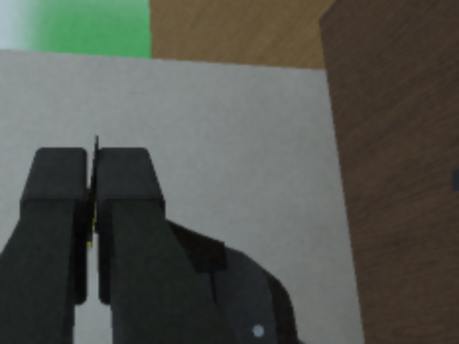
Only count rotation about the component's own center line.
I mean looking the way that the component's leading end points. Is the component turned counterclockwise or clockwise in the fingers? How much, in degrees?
7° clockwise

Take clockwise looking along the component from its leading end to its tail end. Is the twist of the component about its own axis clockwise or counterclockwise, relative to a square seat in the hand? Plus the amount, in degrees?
7° counterclockwise

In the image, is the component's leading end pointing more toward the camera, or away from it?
Away
